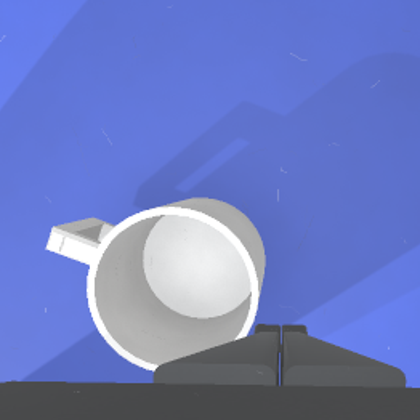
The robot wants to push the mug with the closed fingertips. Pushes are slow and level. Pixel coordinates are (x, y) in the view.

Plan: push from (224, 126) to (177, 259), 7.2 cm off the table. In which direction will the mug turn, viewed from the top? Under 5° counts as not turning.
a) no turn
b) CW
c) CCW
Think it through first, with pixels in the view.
In the view, it goes mostly down.
The center of mass is at (182, 268). Projected to the push's height, it's at (167, 282).
The push's line passes through the center of mass.
Pushing down, through the center of mass, slides it with almost no turn.
Answer: a
